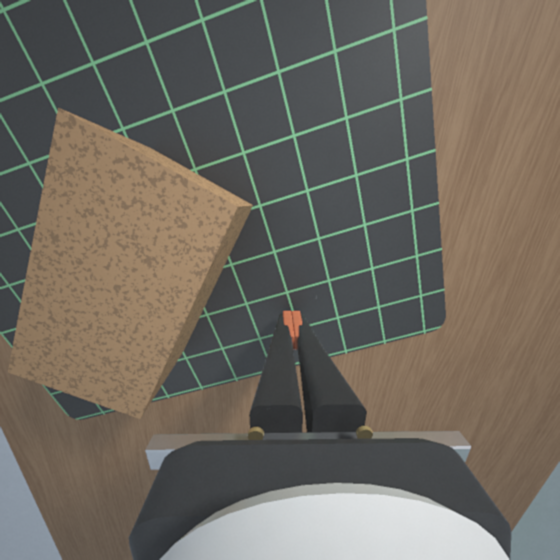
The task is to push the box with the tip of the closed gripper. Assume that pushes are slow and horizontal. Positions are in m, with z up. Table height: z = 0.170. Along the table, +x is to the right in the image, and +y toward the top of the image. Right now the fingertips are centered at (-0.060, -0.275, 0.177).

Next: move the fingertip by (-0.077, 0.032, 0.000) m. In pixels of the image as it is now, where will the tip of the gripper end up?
(180, 275)

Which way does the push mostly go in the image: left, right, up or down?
left

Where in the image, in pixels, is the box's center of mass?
(145, 278)

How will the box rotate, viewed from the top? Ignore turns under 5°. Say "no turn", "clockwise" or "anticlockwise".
no turn

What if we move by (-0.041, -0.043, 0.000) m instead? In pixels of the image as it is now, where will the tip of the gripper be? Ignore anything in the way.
(239, 364)

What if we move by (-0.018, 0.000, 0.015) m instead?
(266, 326)
